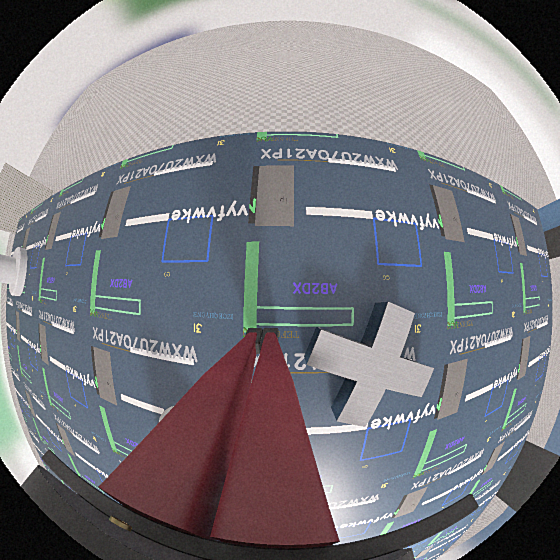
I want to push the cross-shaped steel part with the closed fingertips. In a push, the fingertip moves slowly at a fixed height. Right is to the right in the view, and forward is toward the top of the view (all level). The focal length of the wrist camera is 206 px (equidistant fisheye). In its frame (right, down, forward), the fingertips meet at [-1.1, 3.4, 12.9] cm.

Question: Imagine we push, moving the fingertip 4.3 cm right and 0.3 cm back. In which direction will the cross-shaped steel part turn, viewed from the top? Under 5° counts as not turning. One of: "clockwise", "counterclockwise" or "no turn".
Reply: clockwise
